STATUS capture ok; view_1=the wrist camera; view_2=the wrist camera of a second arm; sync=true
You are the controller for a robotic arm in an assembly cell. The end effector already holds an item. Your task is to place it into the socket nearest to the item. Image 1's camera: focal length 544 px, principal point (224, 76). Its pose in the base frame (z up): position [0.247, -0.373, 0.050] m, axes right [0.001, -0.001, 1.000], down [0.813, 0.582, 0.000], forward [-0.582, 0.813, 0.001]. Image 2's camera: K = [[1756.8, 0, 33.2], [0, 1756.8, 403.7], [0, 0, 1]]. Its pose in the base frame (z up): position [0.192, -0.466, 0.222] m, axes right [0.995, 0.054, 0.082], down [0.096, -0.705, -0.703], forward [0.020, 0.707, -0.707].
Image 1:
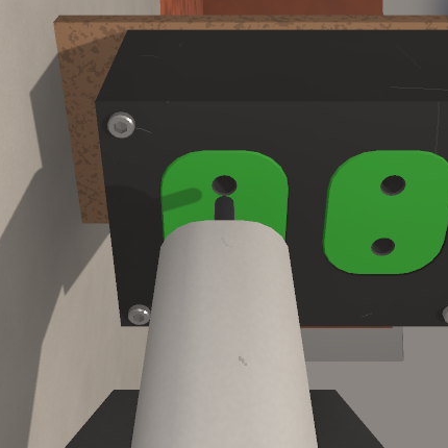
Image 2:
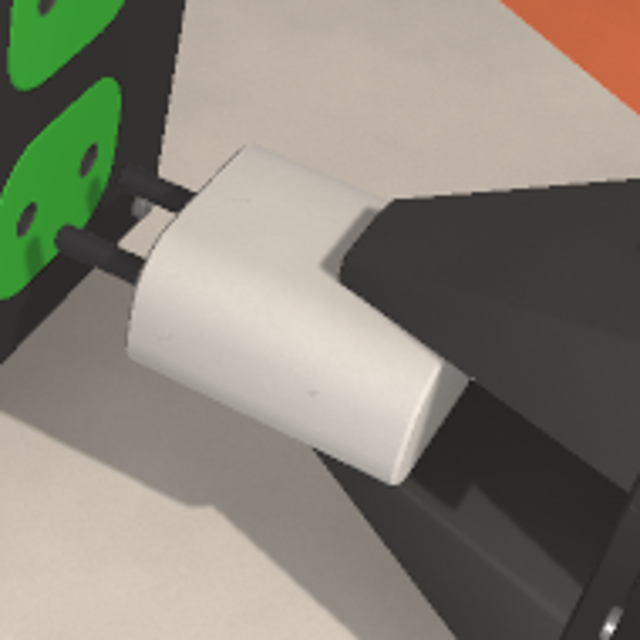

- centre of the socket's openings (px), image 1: (224, 217)
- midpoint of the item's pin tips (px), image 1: (224, 234)
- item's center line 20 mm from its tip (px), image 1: (224, 303)
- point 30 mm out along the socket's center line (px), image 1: (224, 319)
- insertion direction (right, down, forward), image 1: [0.00, -0.43, 0.90]
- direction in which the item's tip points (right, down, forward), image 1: [0.00, -0.43, 0.90]
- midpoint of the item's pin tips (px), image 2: (91, 204)
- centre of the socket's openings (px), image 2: (58, 189)
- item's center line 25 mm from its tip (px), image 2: (231, 268)
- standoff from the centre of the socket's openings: 6.1 mm
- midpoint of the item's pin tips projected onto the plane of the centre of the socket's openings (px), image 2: (58, 189)
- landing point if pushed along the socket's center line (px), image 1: (224, 217)

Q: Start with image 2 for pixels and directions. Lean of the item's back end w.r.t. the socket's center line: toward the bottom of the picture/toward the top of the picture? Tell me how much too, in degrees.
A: 0°

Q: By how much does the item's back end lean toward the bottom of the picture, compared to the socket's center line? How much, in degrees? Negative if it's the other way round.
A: 0

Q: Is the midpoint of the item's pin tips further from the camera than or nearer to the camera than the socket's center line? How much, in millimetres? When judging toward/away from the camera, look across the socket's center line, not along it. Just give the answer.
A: 0.0 mm

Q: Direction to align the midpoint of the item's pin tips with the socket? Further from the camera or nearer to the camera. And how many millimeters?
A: 0.0 mm

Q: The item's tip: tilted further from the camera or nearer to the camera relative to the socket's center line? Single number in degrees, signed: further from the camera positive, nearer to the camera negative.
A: 0

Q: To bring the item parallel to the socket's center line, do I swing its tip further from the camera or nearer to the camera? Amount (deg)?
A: 0°
